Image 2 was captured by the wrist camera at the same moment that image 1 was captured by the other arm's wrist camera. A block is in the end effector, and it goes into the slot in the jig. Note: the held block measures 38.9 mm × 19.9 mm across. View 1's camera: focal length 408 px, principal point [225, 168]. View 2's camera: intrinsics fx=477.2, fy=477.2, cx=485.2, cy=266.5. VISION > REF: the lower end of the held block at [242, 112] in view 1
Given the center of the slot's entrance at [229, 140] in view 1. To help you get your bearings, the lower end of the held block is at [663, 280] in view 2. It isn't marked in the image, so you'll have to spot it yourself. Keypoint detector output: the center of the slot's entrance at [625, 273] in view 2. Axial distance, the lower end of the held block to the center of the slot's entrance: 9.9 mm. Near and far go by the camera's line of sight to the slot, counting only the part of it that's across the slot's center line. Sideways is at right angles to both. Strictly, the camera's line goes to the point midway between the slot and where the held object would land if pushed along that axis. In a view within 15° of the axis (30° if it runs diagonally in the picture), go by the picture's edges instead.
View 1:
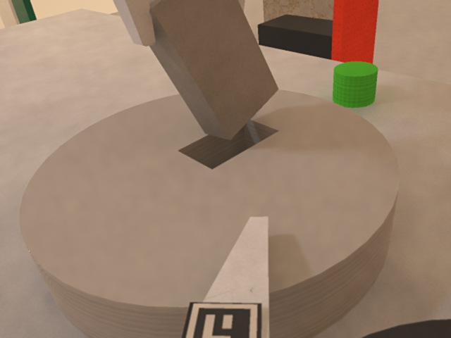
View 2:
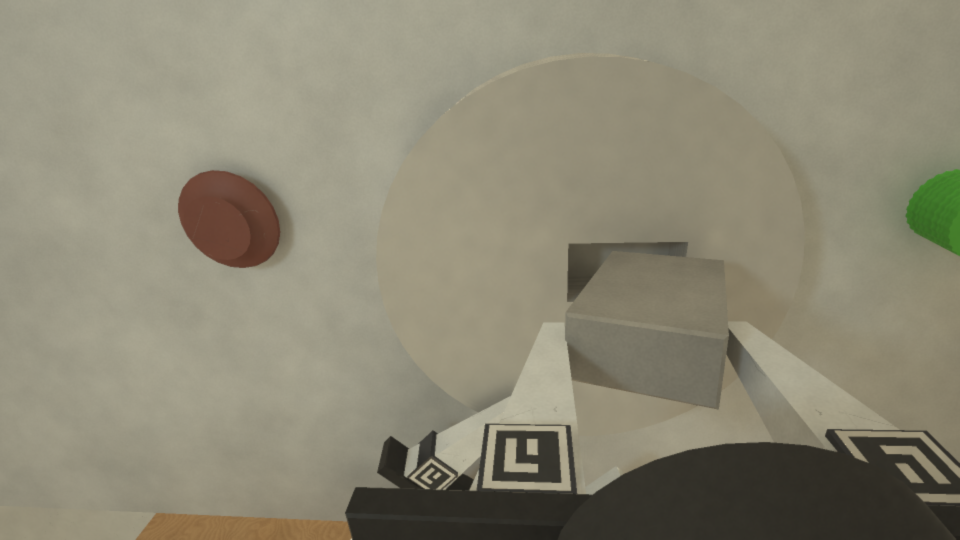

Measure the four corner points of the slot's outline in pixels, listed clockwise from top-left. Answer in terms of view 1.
[177, 150], [243, 116], [279, 130], [212, 169]
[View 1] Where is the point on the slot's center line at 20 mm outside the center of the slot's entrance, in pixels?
[225, 104]
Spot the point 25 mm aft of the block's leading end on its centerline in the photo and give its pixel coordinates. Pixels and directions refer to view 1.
[220, 72]
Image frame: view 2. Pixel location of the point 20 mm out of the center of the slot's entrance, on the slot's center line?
[634, 297]
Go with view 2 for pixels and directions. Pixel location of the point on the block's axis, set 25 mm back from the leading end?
[656, 302]
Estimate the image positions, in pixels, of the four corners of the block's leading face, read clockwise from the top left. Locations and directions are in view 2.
[615, 252], [720, 261], [714, 308], [612, 296]
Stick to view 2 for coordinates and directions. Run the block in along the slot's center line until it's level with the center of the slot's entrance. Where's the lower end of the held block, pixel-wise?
[657, 268]
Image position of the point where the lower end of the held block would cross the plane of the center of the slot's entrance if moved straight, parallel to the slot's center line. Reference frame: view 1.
[244, 129]
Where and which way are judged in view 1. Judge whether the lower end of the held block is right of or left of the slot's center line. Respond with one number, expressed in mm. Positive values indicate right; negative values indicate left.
+8
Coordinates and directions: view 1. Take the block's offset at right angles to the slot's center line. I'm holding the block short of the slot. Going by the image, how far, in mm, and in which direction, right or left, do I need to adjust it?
8 mm, left
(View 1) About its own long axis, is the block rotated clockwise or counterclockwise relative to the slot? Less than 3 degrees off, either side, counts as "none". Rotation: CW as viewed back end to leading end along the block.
none
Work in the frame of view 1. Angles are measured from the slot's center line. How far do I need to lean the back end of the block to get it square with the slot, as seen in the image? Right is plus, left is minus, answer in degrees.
20°
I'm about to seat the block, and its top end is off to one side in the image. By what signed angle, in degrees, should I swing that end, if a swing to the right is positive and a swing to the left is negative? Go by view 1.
20°
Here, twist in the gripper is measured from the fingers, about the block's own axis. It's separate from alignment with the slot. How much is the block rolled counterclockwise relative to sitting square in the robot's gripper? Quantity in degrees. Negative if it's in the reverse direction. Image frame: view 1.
-2
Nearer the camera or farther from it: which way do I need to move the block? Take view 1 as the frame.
Nearer the camera.
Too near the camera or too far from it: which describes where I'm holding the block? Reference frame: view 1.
Too far from it.
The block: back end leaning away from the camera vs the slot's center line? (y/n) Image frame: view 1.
No
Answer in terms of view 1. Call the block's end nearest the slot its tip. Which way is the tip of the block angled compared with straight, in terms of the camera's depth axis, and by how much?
Away from the camera, 6°
